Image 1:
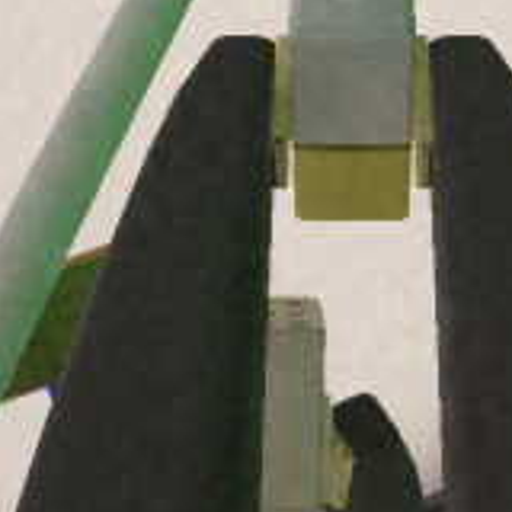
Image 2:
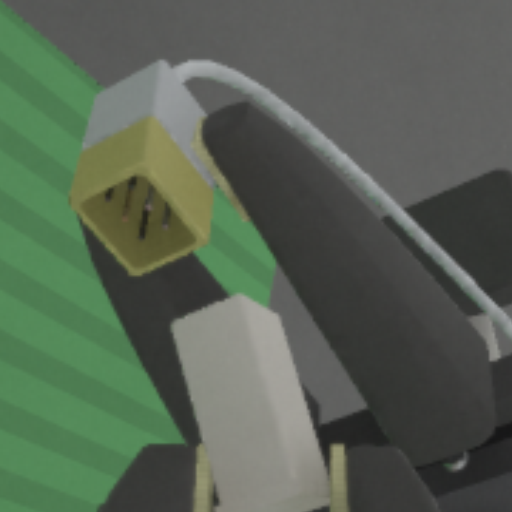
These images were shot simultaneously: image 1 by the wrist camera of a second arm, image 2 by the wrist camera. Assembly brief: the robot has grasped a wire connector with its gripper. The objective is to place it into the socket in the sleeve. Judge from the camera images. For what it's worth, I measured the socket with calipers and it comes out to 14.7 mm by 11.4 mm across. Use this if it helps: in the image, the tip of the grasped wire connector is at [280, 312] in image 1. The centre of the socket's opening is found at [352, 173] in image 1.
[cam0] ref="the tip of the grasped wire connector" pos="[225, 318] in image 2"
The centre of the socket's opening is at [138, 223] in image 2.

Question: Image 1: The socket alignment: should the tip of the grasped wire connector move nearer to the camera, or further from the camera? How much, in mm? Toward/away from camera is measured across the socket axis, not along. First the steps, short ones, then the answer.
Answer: Image 1: leading end at [280, 312], socket at [352, 173]
Image 2: leading end at [225, 318], socket at [138, 223]
Let g be the gap along the axis, d the offset away from image 1's camera, and s the offset to the right in image 1
s ≈ -9.6 mm
In image 1 it looks 18.1 mm out along the axis: 0.72 g - 0.69 d - 0.03 s = 18.1
In image 2 it looks 13.7 mm across the axis (right is positive): -0.65 d - 0.76 s = 13.7
Solving: g = 15.3 mm, d = -9.9 mm
Final answer: 9.9 mm further
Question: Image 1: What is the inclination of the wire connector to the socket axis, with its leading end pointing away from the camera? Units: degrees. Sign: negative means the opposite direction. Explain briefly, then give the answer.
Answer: Leading end at [280, 312]
20 mm back along its center line: [278, 451]
If it were straight, that would be at [286, 401]
The difference has a component of 61.9 px nearer to the camera
At about 5.89 px/mm, that's 61.9 / 5.89 = 10.5 mm
Its rear end leans asin(10.5 / 20) = 32° that way, so its leading end points further from the camera
Final answer: 32
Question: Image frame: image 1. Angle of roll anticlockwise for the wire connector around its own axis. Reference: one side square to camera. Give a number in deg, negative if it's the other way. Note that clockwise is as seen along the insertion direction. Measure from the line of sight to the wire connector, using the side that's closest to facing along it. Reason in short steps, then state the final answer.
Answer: Across its leading end, its midline runs from [238, 311] to [322, 312]
Square to the camera, that would run from [238, 311] to [322, 313]
So it's rolled about 2° clockwise
Final answer: -2
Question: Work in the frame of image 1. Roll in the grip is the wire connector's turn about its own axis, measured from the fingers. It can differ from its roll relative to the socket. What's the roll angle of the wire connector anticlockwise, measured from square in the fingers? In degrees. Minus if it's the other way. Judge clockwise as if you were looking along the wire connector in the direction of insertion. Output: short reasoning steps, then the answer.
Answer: Across its leading end, its midline runs from [238, 311] to [322, 312]
Square in the fingers, that would run from [241, 316] to [318, 307]
So it's rolled about 22° anticlockwise
Final answer: 22
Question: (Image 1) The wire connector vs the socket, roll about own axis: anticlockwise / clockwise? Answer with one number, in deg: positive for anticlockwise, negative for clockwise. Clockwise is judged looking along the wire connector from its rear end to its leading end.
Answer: -5
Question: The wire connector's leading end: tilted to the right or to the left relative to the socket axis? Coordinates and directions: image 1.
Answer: Right
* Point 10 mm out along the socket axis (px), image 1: [352, 228]
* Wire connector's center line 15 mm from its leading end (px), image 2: [256, 422]
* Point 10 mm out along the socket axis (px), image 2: [130, 269]
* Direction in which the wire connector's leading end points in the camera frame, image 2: [-0.27, -0.91, 0.30]
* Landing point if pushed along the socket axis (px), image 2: [230, 246]
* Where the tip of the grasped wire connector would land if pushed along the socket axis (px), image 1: [275, 232]
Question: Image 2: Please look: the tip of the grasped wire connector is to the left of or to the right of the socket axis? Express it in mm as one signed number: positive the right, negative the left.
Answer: 13.6
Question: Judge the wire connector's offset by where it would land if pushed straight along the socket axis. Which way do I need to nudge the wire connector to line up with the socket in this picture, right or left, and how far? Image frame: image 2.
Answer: Left, 13.6 mm
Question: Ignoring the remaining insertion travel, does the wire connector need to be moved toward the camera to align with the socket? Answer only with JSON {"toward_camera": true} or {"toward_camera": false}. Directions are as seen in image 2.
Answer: {"toward_camera": true}
